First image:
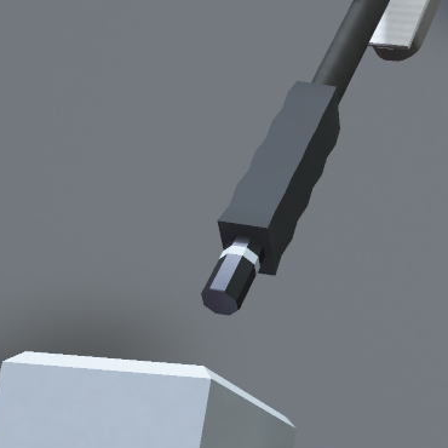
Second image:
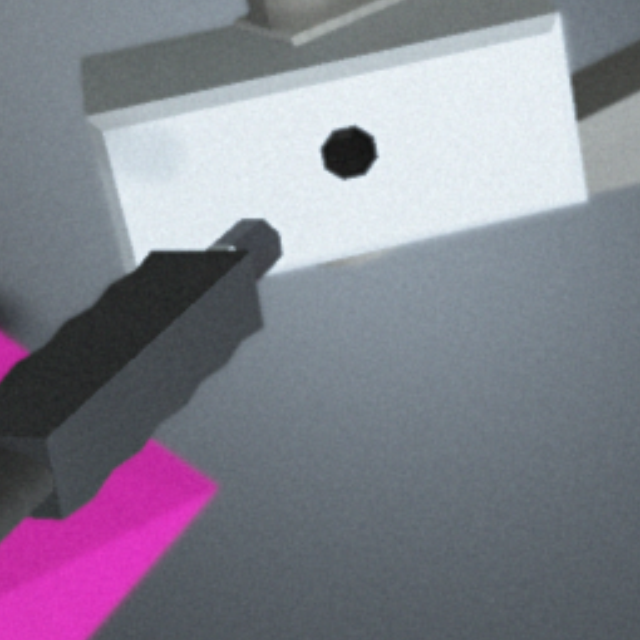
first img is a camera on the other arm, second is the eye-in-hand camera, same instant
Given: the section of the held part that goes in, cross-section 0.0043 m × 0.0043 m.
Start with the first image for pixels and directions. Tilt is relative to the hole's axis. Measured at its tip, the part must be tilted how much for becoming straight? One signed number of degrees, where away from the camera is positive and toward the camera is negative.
+26.8°

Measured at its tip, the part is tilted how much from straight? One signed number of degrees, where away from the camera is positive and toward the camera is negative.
-26.8°

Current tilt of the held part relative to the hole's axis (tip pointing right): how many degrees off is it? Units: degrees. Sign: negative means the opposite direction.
-13.4

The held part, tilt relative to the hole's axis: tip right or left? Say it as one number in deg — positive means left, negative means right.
13.4

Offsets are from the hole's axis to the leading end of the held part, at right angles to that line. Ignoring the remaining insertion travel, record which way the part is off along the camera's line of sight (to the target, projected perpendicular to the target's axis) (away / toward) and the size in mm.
Away, 9.0 mm

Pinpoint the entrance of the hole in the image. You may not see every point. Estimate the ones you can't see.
(188, 390)

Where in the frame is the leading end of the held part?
(219, 302)

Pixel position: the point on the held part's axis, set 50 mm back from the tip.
(341, 61)

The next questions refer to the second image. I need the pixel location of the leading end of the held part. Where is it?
(257, 242)

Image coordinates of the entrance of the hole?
(349, 152)

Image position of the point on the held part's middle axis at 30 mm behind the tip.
(70, 414)

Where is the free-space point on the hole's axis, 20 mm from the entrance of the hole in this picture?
(387, 250)

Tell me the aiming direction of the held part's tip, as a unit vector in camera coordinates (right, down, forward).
[0.31, -0.39, 0.87]

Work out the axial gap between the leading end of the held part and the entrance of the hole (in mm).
11.3 mm

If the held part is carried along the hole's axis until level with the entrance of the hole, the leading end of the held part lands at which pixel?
(243, 187)

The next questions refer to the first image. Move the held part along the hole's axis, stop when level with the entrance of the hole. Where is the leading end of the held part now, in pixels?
(203, 401)
